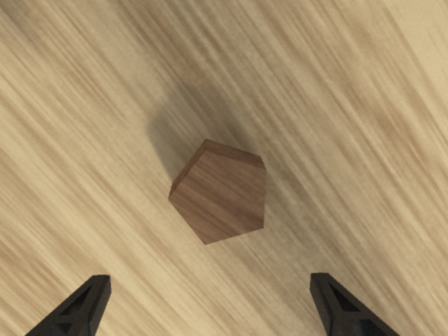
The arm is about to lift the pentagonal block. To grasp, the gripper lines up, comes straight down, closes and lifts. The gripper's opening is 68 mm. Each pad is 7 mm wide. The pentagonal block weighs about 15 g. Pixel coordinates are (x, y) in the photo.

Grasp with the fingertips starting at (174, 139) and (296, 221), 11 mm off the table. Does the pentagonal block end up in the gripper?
Yes.
